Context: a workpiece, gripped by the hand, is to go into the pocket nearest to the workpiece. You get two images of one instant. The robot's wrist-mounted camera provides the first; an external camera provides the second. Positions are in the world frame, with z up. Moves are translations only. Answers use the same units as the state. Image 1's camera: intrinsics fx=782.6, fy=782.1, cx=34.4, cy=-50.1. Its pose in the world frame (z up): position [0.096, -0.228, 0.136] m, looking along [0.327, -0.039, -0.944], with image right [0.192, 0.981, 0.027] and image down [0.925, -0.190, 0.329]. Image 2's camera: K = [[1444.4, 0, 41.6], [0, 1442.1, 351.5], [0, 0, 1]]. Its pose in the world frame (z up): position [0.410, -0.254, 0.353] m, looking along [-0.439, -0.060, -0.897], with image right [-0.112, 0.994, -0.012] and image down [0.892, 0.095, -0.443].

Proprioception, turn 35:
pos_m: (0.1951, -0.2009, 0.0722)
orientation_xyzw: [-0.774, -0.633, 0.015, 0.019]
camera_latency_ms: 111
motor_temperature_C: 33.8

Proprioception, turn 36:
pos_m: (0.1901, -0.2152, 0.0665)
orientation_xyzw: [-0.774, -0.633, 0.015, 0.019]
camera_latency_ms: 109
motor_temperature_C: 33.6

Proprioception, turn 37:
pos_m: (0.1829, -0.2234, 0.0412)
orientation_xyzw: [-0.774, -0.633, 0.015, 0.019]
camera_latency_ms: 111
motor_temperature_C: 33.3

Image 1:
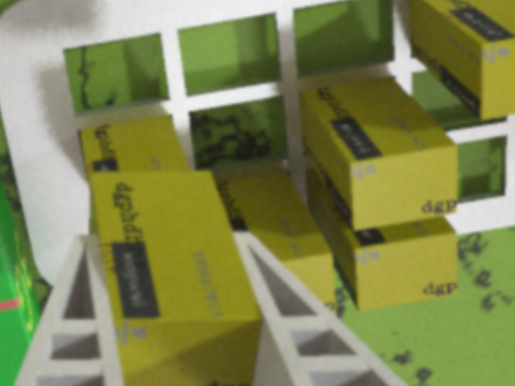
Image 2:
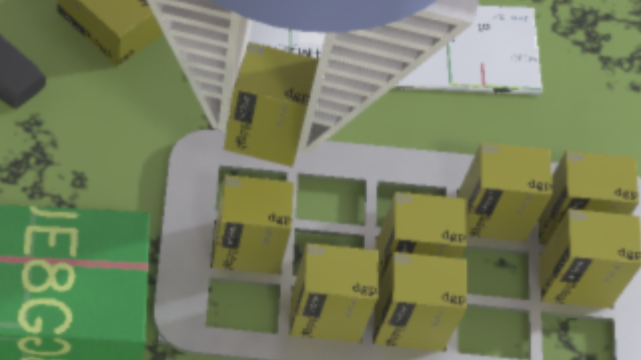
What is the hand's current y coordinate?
-0.2234
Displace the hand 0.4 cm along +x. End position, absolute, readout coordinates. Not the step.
(0.1869, -0.2234, 0.0412)
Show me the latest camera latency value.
111 ms
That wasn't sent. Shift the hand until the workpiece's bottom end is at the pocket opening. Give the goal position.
(0.1776, -0.2230, 0.0056)
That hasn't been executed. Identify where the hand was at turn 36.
(0.1901, -0.2152, 0.0665)
